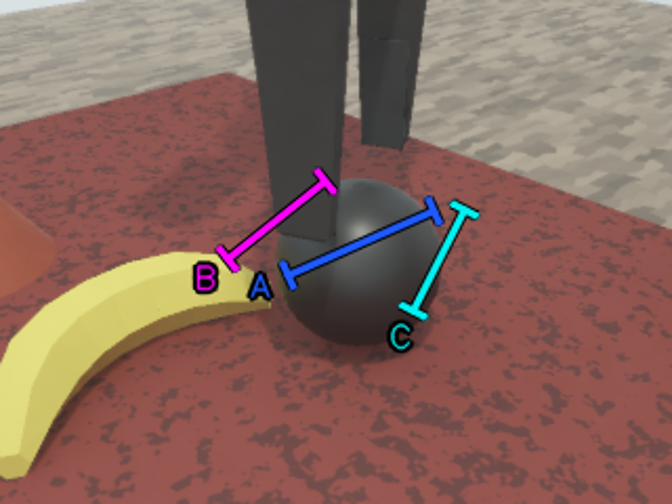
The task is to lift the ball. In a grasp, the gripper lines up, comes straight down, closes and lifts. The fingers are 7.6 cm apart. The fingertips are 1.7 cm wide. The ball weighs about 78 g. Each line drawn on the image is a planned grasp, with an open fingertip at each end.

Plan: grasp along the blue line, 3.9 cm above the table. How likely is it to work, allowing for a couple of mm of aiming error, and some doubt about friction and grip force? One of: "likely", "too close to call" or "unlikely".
likely
